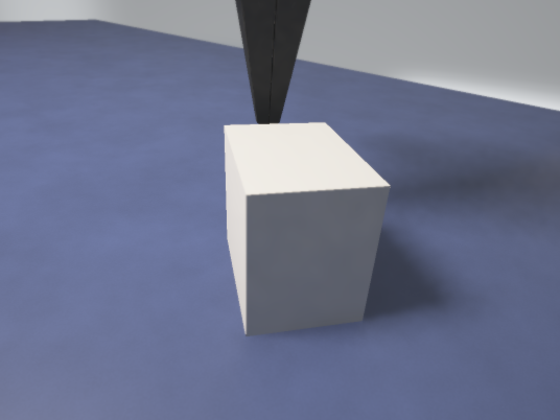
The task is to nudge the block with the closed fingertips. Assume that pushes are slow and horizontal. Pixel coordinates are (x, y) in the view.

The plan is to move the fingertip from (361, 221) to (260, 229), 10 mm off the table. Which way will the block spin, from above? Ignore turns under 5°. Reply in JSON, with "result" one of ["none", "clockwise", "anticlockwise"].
{"result": "anticlockwise"}

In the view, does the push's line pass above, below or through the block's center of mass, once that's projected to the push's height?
Above it

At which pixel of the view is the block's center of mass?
(289, 218)

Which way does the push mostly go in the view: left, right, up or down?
left
